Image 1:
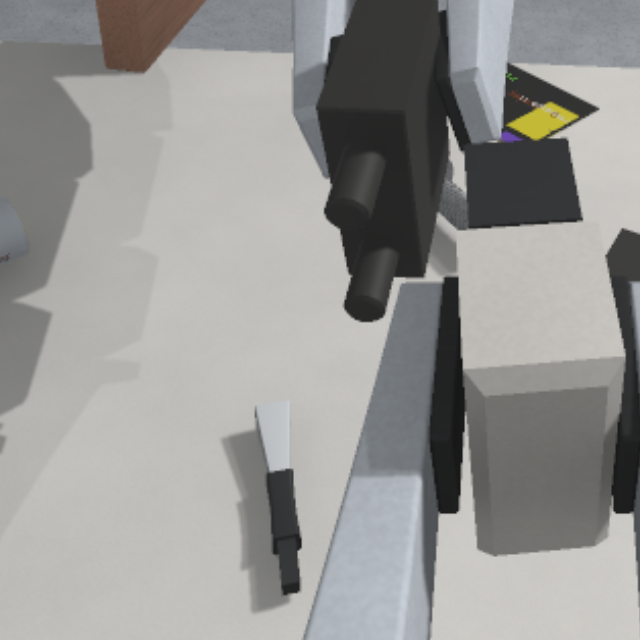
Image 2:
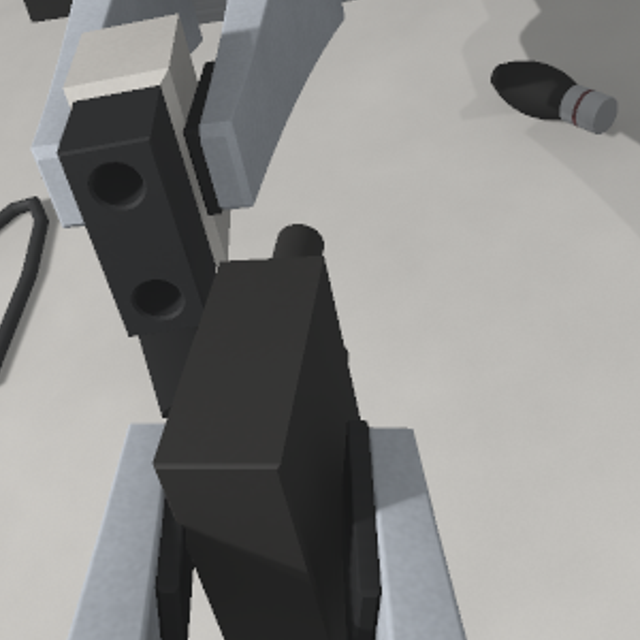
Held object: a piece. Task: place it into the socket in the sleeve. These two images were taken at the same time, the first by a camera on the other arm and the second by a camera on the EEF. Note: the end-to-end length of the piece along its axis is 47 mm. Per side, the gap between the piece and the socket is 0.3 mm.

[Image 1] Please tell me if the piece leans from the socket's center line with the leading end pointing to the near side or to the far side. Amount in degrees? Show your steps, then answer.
Leading end at (355, 266)
30 mm back along its center line: (392, 134)
If it were straight, that would be at (362, 135)
The difference has a component of 1.8 px to the near side
At about 4.42 px/mm, that's 1.8 / 4.42 = 0.4 mm
Its rear end leans asin(0.4 / 30) = 1° that way, so its leading end points to the far side
Answer: Far side, 1°
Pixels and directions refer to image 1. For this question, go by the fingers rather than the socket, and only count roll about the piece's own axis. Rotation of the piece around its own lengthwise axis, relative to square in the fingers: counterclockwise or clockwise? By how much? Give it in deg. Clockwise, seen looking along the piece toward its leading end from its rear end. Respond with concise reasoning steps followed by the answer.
Across its leading end, its midline runs from (334, 265) to (376, 267)
Square in the fingers, that would run from (335, 268) to (375, 264)
So it's rolled about 13° counterclockwise
Answer: Counterclockwise, 13°
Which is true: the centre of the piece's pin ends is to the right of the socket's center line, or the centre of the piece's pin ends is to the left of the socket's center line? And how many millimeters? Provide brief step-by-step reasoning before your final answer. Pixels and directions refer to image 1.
Leading end at (355, 266), socket at (517, 231)
Gap along the axis ≈ 5.2 mm
Pushed straight in, it lands at (353, 293)
Its miss has a component of 164.7 px left
Scale that way ≈ 7.07 px/mm
Offset = 164.7 / 7.07 = 23.3 mm
Answer: Left, 23.3 mm
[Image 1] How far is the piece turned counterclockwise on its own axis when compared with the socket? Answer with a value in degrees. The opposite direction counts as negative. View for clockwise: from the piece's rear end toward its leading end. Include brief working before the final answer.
Across its leading end, its midline runs from (334, 265) to (376, 267)
Matched to the socket, that would run from (334, 265) to (376, 268)
So it's rolled about 0°
Answer: 0
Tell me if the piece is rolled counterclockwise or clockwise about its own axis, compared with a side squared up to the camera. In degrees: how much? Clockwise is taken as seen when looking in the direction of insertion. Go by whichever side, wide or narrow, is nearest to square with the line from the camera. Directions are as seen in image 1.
Clockwise, 17°
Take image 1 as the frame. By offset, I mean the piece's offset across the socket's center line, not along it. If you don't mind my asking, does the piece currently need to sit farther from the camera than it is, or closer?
closer
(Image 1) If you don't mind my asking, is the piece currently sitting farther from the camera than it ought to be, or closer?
farther
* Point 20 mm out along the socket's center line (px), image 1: (506, 137)
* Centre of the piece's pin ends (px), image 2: (314, 298)
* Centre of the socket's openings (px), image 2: (138, 245)
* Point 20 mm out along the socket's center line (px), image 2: (121, 338)
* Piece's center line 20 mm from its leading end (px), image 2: (293, 400)
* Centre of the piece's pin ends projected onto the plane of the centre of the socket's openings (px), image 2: (313, 275)
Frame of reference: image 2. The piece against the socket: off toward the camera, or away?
away
